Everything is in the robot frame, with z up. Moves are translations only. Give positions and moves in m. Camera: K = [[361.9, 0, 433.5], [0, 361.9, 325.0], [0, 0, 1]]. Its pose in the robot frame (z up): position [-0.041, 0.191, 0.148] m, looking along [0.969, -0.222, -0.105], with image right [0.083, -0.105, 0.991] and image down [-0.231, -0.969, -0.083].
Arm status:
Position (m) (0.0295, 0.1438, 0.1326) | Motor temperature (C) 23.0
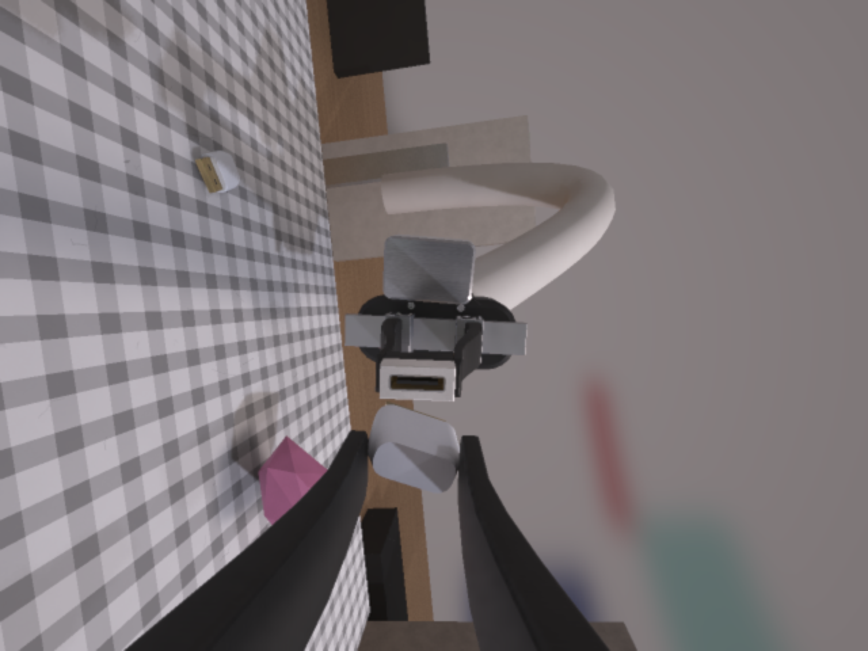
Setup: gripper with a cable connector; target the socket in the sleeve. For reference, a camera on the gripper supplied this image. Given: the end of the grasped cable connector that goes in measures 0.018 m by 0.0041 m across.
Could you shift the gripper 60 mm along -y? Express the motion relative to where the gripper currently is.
(0.0000, -0.0600, 0.0000)
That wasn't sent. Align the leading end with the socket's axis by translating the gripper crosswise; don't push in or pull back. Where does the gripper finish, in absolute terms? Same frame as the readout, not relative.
(0.0298, 0.1466, 0.1329)
